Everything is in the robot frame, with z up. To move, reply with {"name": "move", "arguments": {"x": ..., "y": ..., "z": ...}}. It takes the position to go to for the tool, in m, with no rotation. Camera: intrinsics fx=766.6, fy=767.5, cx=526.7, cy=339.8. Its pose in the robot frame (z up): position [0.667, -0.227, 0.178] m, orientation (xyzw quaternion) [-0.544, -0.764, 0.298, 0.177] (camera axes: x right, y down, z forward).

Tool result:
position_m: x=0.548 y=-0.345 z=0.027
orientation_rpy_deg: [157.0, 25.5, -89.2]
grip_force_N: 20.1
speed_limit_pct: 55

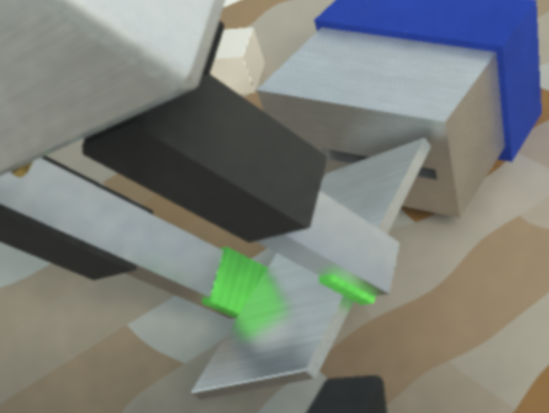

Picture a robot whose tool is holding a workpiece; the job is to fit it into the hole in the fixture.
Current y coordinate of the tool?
-0.345

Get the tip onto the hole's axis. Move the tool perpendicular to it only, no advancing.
{"name": "move", "arguments": {"x": 0.548, "y": -0.348, "z": 0.022}}
